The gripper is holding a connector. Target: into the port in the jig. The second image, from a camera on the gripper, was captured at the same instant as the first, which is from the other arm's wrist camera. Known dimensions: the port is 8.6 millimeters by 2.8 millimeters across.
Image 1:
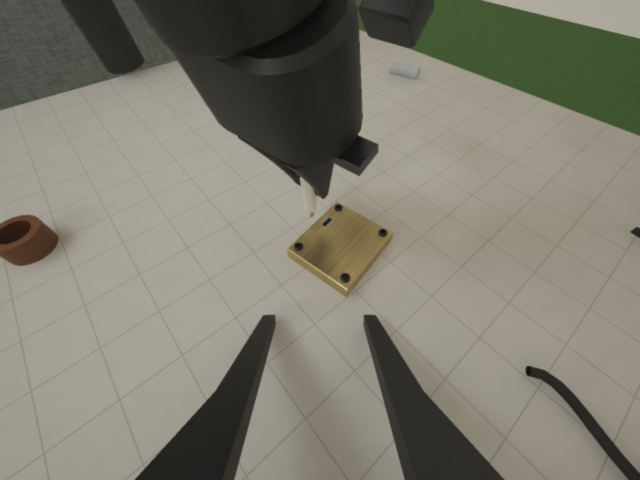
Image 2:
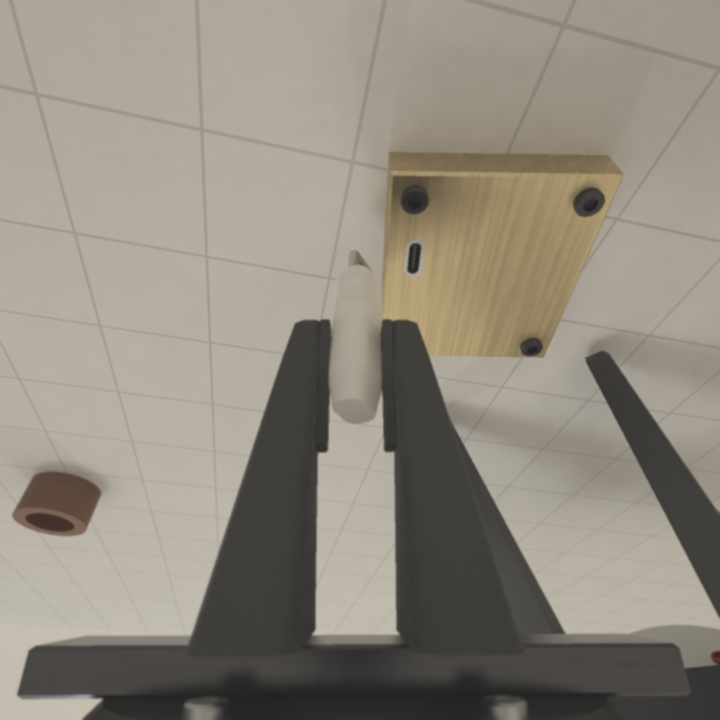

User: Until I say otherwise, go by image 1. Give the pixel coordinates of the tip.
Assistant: [312, 213]
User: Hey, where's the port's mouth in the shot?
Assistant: [327, 222]
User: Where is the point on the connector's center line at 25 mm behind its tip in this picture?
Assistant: [309, 187]
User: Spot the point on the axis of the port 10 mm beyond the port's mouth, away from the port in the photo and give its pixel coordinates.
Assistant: [327, 212]
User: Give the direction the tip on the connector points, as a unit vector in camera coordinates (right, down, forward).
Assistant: [0.06, 0.56, 0.83]
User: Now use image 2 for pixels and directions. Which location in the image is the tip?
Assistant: [360, 262]
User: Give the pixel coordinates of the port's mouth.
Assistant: [414, 258]
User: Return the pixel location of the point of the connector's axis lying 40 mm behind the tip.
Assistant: [354, 408]
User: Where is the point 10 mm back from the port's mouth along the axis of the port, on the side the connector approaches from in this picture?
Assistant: [417, 285]
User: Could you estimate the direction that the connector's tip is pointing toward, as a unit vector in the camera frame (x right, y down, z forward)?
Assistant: [0.03, -0.79, 0.62]
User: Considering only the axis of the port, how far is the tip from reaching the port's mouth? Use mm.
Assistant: 1.1 mm
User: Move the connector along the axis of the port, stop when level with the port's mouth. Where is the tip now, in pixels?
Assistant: [360, 259]
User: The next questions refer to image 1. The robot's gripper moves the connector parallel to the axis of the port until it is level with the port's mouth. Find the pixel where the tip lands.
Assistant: [312, 214]
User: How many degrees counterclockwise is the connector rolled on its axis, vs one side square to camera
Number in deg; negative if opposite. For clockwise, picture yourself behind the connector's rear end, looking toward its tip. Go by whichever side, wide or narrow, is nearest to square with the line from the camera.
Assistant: -15
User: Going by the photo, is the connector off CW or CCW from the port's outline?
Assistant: It's off 30° CCW.
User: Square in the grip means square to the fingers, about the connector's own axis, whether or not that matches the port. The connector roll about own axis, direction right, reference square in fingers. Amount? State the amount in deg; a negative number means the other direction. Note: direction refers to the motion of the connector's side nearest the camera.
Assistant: 30
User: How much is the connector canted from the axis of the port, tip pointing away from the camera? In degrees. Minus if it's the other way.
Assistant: 3
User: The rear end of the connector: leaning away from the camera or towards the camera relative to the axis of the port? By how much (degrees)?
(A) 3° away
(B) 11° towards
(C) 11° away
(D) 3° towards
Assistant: D
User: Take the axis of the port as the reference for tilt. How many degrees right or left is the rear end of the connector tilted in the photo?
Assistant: 4° left.
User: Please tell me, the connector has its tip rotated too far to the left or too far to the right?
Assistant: Too far to the right.
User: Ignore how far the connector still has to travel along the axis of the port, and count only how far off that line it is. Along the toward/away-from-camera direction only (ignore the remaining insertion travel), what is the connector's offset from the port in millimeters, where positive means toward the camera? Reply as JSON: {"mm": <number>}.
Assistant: {"mm": -7.4}
